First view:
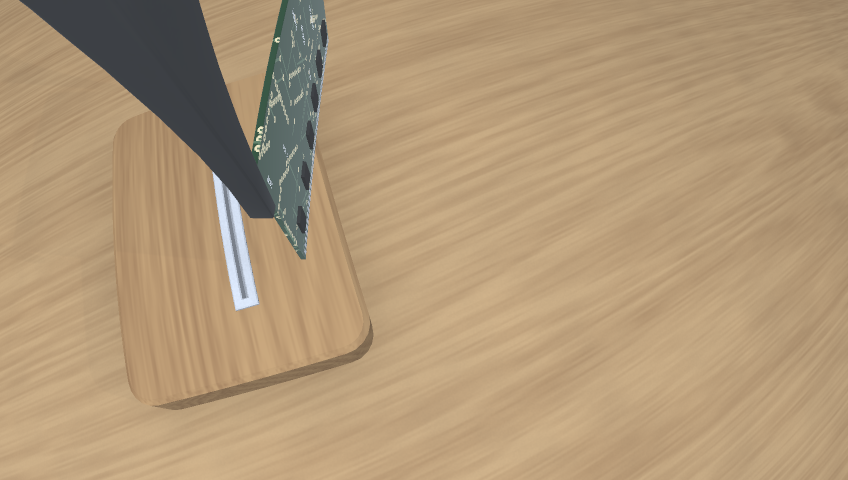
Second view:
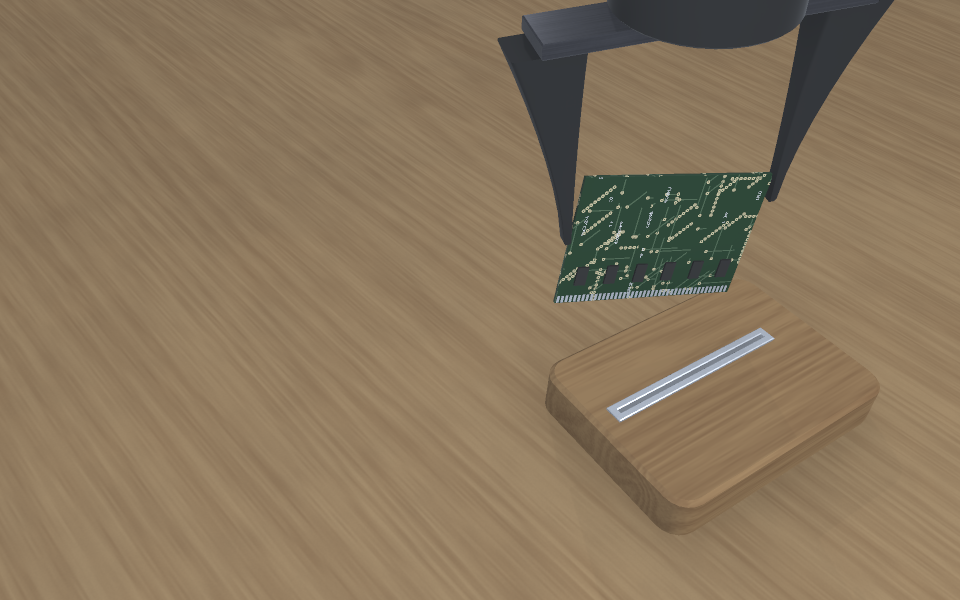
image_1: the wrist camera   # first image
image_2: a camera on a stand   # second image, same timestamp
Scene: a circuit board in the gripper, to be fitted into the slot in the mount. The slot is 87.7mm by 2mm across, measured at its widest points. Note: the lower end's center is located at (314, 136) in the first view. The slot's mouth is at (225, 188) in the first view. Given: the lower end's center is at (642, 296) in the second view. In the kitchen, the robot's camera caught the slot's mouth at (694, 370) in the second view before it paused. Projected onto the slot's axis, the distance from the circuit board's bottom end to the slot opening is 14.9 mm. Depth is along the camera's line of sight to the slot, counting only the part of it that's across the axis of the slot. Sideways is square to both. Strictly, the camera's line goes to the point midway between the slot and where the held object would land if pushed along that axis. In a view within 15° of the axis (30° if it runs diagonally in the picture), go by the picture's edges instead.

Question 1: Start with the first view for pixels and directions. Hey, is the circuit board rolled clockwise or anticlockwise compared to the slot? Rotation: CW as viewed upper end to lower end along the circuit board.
Clockwise
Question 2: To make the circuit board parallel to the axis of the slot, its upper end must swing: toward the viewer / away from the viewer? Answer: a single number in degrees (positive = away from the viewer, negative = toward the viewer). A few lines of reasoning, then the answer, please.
Lower end at (314, 136)
50 mm back along its center line: (291, 43)
If it were straight, that would be at (287, 29)
The difference has a component of 14.0 px toward the viewer
At about 2.48 px/mm, that's 14.0 / 2.48 = 5.6 mm
Its upper end leans asin(5.6 / 50) = 6° that way, so its lower end points away from the viewer
=> 6
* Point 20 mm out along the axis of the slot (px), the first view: (207, 159)
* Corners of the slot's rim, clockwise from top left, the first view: (212, 106), (216, 105), (246, 292), (241, 293)
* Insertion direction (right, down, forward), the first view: [-0.04, 0.39, 0.92]
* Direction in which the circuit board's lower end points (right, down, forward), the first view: [-0.08, 0.29, 0.95]
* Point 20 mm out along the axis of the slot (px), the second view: (704, 337)
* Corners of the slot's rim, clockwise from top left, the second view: (620, 407), (758, 334), (762, 337), (624, 410)
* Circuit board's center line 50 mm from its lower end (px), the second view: (673, 202)
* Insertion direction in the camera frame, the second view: [-0.06, 0.75, 0.66]
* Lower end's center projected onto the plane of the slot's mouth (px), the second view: (637, 320)
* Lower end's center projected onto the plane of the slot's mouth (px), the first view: (320, 159)
